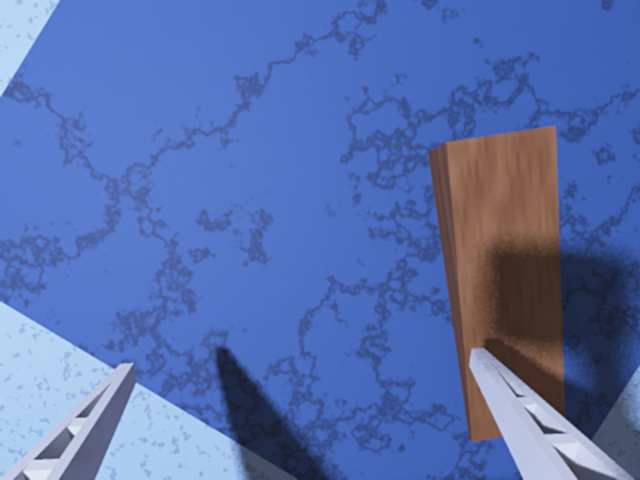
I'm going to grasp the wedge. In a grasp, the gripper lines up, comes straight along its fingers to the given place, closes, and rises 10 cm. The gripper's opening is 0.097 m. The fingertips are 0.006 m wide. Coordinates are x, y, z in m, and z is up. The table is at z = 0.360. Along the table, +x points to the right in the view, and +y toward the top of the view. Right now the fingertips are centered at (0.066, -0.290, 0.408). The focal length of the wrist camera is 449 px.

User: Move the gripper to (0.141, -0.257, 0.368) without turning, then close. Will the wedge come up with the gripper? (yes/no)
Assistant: yes

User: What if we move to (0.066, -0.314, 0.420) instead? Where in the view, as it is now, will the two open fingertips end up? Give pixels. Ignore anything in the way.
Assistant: (119, 478) and (485, 459)
